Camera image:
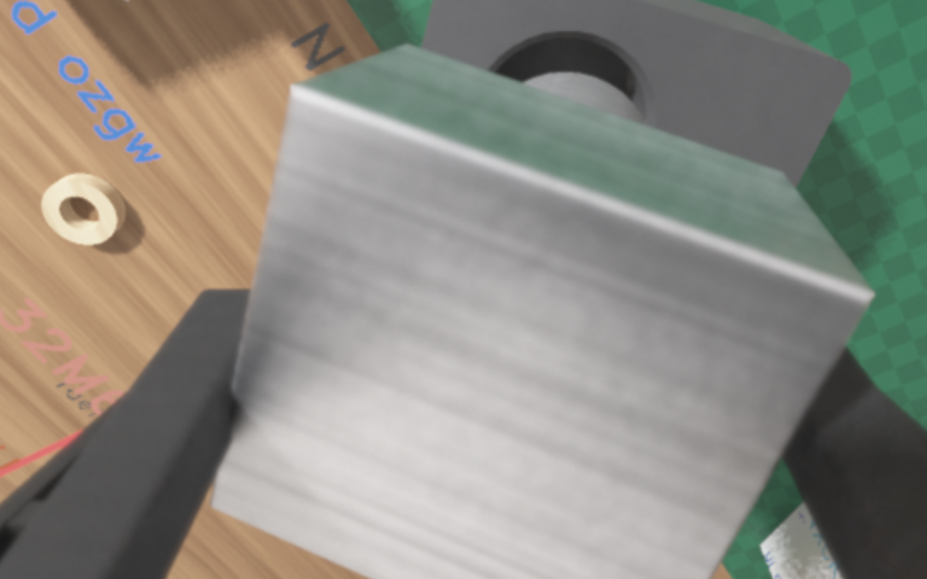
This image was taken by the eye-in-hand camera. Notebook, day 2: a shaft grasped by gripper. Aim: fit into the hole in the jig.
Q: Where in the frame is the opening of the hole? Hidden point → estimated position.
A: [563, 122]

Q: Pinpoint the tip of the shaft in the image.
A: [565, 157]

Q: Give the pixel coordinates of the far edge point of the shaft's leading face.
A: [583, 235]

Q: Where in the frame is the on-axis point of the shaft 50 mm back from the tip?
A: [519, 302]

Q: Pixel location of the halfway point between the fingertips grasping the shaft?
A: [502, 313]

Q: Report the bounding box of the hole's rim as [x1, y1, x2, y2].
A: [479, 40, 647, 196]

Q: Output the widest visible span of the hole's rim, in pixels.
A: 169 px

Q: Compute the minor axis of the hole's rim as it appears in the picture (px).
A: 156 px

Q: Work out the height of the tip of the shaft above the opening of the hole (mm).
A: 16.5 mm

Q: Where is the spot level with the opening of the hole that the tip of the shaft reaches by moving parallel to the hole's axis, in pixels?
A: [557, 124]

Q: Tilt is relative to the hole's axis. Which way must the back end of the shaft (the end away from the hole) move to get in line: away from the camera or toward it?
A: Away from the camera

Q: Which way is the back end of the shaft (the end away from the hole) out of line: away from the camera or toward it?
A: Toward it
